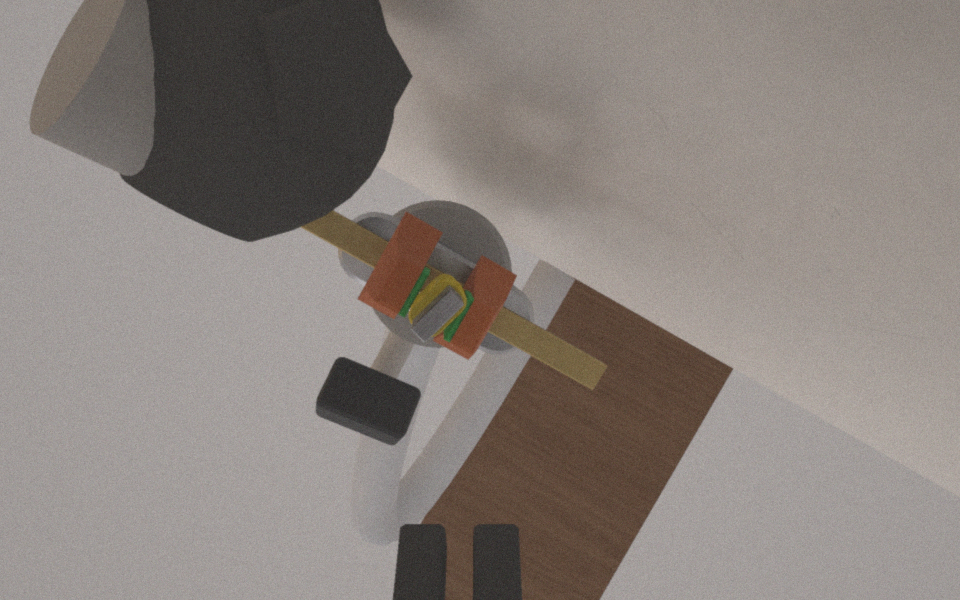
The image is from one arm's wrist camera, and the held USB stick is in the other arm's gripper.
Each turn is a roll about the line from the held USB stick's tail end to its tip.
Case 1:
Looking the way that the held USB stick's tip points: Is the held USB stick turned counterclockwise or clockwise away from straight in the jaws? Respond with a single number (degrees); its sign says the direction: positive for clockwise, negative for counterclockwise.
-16
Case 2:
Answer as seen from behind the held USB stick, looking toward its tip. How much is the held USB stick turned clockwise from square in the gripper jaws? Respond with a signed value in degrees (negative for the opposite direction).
-16
